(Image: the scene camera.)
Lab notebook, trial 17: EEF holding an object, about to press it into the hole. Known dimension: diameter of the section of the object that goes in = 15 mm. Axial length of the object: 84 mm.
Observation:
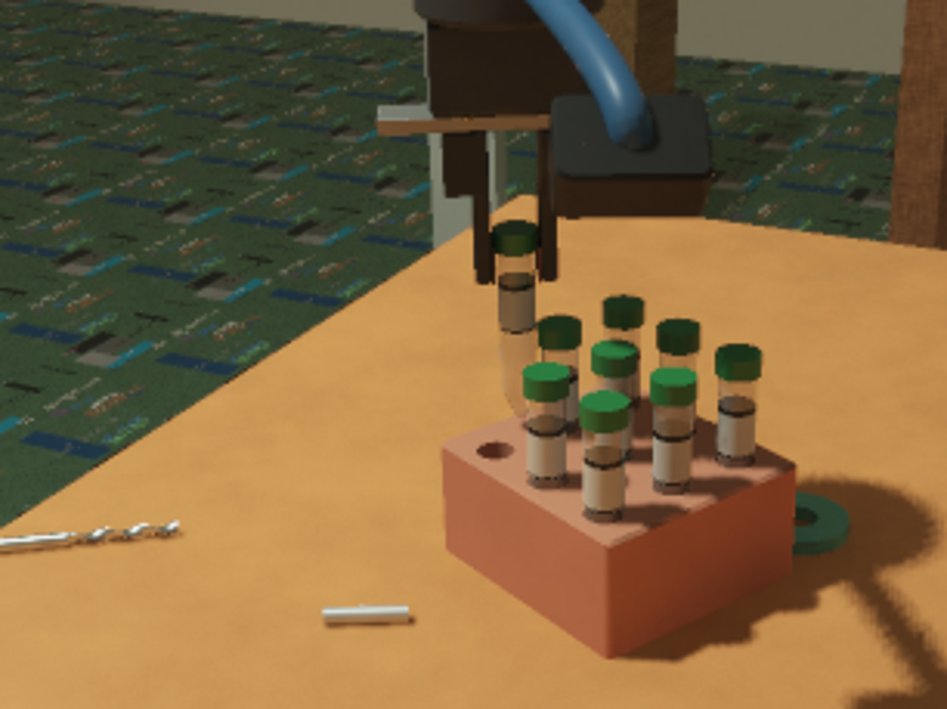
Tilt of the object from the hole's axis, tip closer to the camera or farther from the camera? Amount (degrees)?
Farther, 2°
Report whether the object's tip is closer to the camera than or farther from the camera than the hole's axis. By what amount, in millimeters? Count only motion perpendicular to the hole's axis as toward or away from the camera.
Hard to tell from this view: probably between 19.0 mm farther and 31.0 mm farther. I'd look again from closer, or from another side.
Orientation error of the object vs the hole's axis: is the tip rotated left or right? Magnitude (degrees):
Right, 1°
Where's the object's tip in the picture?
(520, 417)
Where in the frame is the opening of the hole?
(495, 450)
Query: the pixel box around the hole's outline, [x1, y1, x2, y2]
[476, 441, 514, 459]
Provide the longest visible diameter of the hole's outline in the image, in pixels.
39 px
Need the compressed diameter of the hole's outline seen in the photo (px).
18 px
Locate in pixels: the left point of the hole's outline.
(476, 451)
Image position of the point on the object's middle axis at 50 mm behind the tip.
(517, 307)
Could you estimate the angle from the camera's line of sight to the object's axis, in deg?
63°
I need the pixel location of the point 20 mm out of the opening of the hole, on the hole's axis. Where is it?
(494, 405)
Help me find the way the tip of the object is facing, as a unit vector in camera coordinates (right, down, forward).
[0.03, 0.90, 0.43]
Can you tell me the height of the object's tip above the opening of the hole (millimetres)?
3.8 mm
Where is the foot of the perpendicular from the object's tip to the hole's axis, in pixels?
(495, 442)
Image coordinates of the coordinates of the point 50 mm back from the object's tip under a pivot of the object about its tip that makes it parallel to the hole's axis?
(518, 305)
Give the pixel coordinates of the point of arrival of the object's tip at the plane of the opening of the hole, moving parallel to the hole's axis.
(521, 425)
